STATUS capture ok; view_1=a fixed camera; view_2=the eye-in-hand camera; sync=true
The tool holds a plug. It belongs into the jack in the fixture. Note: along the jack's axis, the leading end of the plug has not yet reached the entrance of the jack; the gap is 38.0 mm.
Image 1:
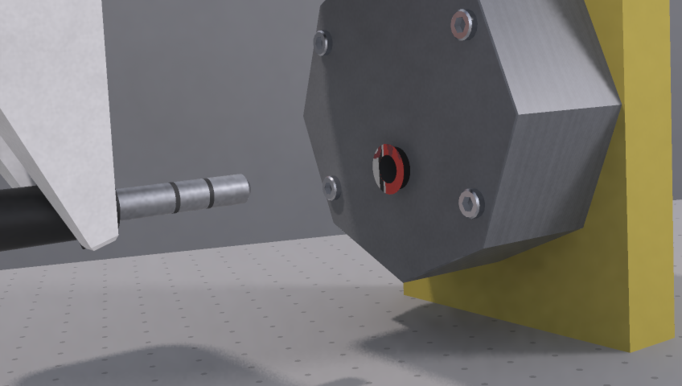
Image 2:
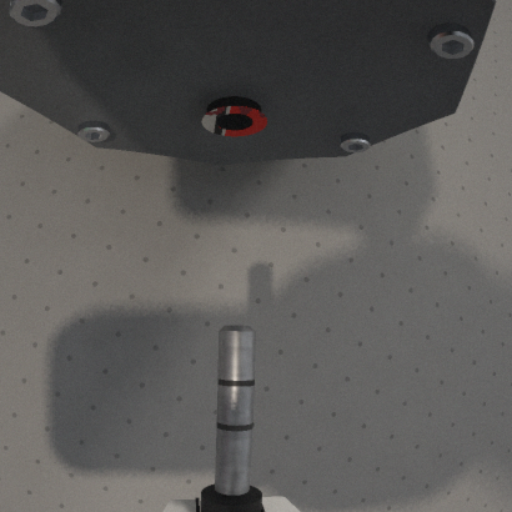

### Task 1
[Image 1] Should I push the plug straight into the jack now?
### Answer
Yes. It's lined up and straight, so slide it straight in.
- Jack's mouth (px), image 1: [387, 169]
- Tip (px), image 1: [245, 188]
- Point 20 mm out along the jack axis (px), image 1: [317, 178]
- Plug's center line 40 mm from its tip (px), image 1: [57, 212]
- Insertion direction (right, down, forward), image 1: [0.82, -0.12, 0.56]
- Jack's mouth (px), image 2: [234, 122]
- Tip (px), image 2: [237, 325]
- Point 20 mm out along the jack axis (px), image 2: [237, 222]
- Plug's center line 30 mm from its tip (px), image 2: [231, 493]
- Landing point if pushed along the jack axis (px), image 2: [234, 122]
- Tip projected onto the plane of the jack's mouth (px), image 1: [387, 169]
